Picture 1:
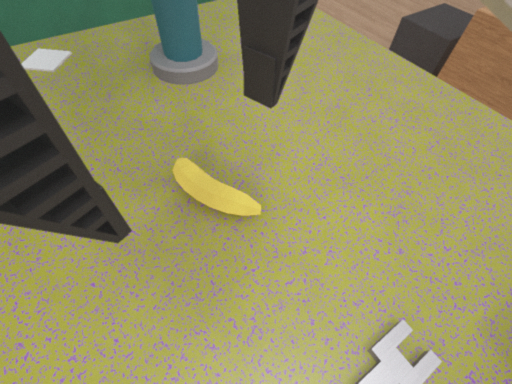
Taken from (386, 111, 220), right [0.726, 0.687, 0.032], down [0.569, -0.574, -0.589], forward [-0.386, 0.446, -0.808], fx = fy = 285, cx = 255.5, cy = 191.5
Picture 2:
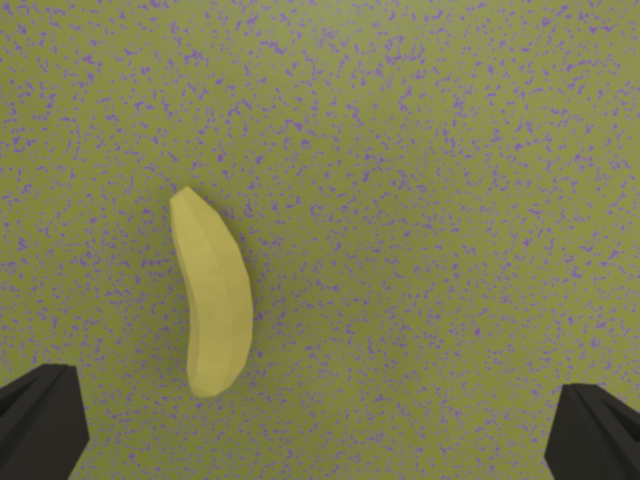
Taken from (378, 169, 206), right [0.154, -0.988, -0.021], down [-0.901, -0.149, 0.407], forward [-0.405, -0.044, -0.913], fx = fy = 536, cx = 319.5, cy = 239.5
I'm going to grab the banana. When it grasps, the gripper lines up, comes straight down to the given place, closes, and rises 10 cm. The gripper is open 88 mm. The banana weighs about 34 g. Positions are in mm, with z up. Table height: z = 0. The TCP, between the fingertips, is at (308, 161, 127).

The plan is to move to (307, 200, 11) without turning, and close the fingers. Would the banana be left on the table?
Yes

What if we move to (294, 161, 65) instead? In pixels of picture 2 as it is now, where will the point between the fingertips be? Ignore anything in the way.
(315, 304)

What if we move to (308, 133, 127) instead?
(459, 430)
